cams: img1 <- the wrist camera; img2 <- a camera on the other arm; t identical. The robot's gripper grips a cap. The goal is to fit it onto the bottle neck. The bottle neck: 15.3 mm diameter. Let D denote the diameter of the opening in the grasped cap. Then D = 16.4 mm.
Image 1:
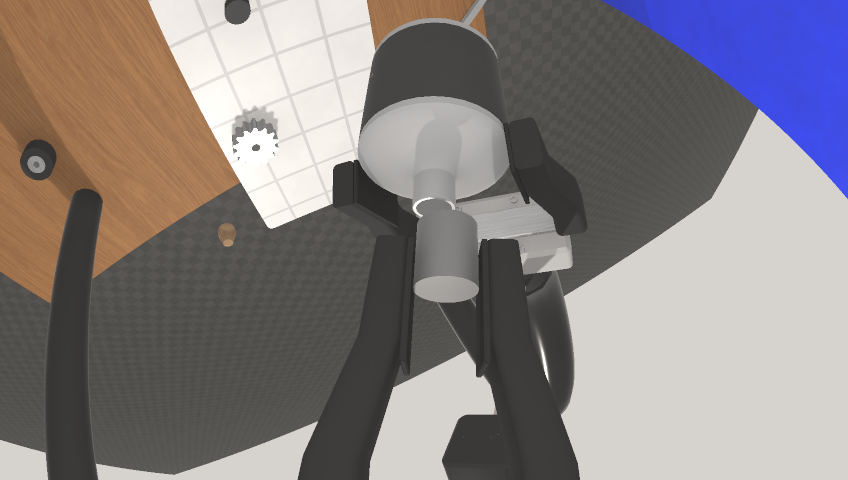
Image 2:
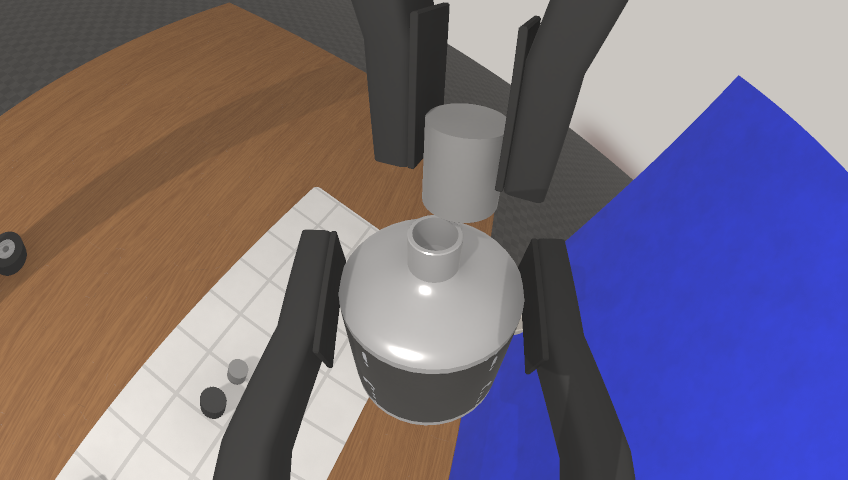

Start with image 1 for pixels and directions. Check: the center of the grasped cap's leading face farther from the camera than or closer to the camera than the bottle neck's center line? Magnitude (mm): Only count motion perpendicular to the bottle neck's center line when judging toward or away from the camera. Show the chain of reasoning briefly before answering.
Image 1: leading end at (447, 226), bottle neck at (434, 208)
Image 2: leading end at (459, 199), bottle neck at (435, 233)
Let g be the gap along the axis, d the offset away from image 1's camera, and s the offset to the right in image 1
s ≈ 4.5 mm
In image 1 it looks 5.6 mm out along the axis: 0.86 g + 0.52 d - 0.01 s = 5.6
In image 2 it looks 9.1 mm out along the axis: 0.7 g - 0.68 d - 0.22 s = 9.1
Solving: g = 9.6 mm, d = -5.0 mm
So: 5.0 mm closer
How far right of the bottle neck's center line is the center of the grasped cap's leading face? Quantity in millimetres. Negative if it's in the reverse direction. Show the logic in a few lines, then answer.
Leading end at (447, 226), bottle neck at (434, 208)
Gap along the axis ≈ 9.7 mm
Pushed straight on, it lands at (447, 201)
Its miss has a component of 13.1 px right
Scale that way ≈ 2.91 px/mm
Offset = 13.1 / 2.91 = 4.5 mm
So: 4.5
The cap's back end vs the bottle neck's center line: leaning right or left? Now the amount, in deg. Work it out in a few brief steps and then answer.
Leading end at (447, 226)
20 mm back along its center line: (446, 282)
If it were straight, that would be at (447, 284)
The difference has a component of 1.3 px left
At about 3.31 px/mm, that's 1.3 / 3.31 = 0.4 mm
Its back end leans asin(0.4 / 20) = 1° that way, so its leading end points right
So: 1 deg left
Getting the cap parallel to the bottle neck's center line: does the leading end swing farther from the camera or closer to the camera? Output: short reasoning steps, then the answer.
Leading end at (447, 226)
20 mm back along its center line: (446, 282)
If it were straight, that would be at (447, 284)
The difference has a component of 1.8 px closer to the camera
At about 1.16 px/mm, that's 1.8 / 1.16 = 1.6 mm
Its back end leans asin(1.6 / 20) = 5° that way, so its leading end points farther from the camera
So: closer
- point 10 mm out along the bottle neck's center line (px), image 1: (433, 234)
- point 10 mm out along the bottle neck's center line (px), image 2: (437, 205)
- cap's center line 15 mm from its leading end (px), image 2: (465, 148)
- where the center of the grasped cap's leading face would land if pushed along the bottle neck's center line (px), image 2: (456, 226)
